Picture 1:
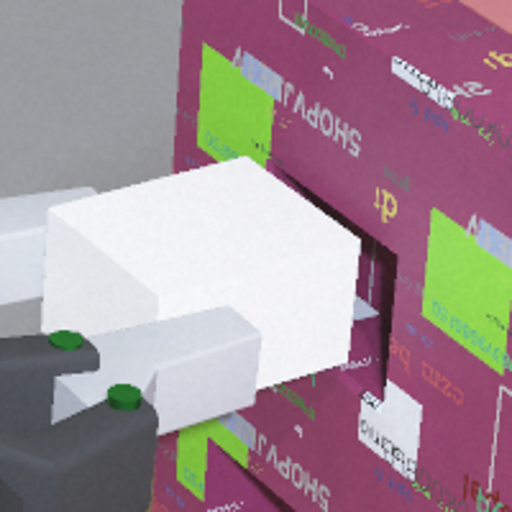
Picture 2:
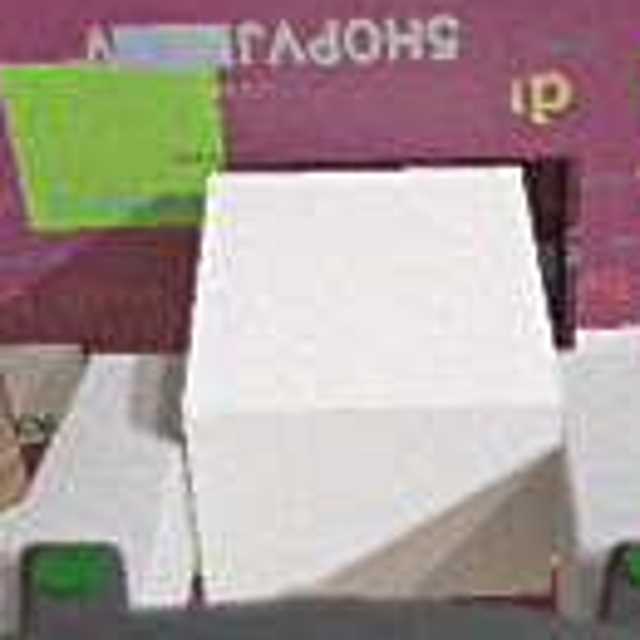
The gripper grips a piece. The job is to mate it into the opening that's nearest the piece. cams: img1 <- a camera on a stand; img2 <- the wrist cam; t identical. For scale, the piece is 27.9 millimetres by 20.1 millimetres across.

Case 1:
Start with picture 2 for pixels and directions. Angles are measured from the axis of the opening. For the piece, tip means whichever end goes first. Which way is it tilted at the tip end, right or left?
left
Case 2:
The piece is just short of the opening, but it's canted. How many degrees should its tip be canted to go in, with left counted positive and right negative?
-2°
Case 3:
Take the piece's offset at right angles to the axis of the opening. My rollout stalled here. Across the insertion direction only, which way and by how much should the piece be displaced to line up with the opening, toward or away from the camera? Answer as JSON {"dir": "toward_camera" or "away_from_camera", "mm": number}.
{"dir": "away_from_camera", "mm": 3}
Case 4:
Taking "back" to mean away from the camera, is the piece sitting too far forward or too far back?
too far forward
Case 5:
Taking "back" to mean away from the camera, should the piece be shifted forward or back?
back
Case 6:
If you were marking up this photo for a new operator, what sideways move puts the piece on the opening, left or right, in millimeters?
Right, 3 mm
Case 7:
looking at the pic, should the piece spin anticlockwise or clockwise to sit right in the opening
anticlockwise
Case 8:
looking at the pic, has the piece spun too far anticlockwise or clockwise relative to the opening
clockwise
